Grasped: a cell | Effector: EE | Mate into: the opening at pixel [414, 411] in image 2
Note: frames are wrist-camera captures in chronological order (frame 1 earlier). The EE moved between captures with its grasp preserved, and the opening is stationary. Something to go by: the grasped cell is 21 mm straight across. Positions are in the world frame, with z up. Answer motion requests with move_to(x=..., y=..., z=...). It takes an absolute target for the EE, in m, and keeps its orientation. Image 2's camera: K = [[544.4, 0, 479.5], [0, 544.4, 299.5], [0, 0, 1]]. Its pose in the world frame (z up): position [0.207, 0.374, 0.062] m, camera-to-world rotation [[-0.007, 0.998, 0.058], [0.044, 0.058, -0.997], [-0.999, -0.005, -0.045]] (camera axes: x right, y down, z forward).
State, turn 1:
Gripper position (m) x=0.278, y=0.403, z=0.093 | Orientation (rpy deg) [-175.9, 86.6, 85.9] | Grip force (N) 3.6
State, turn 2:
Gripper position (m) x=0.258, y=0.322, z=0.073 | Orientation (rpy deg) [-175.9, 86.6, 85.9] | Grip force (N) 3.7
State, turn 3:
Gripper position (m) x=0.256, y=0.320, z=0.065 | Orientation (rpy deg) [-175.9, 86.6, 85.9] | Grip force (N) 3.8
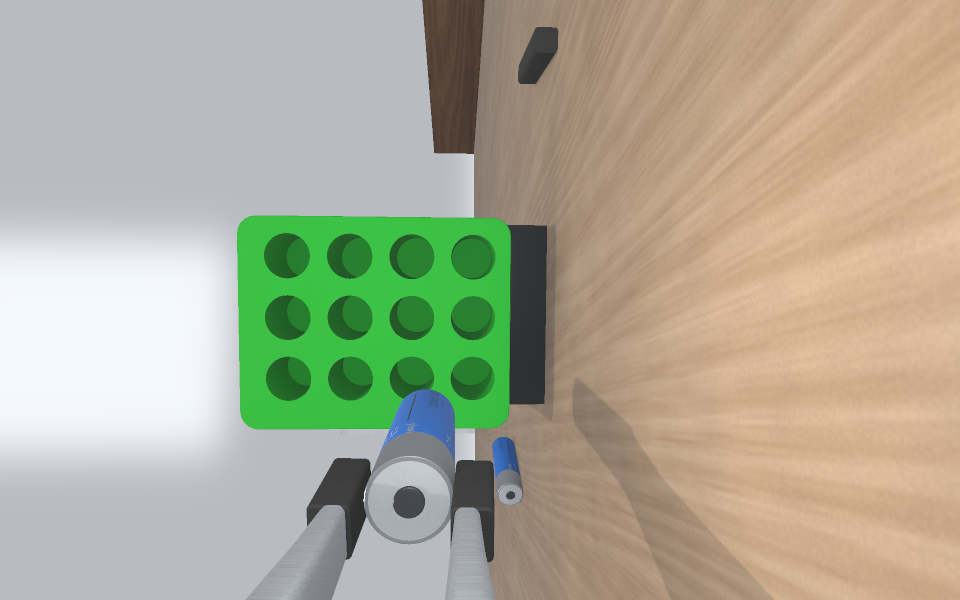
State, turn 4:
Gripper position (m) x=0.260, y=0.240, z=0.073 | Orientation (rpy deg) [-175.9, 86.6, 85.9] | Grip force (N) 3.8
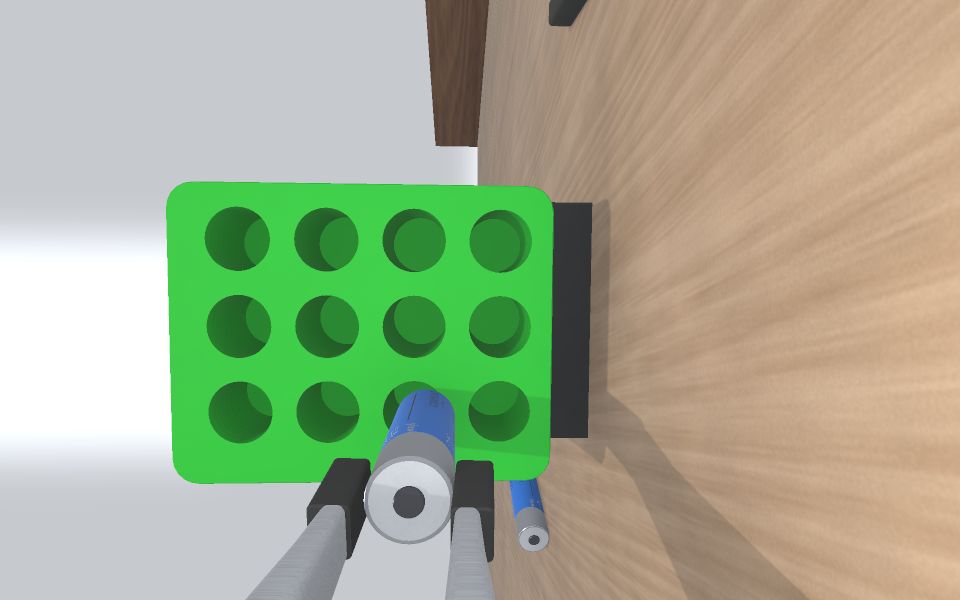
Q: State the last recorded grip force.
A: 3.8 N
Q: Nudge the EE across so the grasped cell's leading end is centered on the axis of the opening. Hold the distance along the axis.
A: move_to(x=0.259, y=0.240, z=0.077)
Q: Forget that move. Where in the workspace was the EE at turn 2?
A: x=0.258, y=0.322, z=0.073
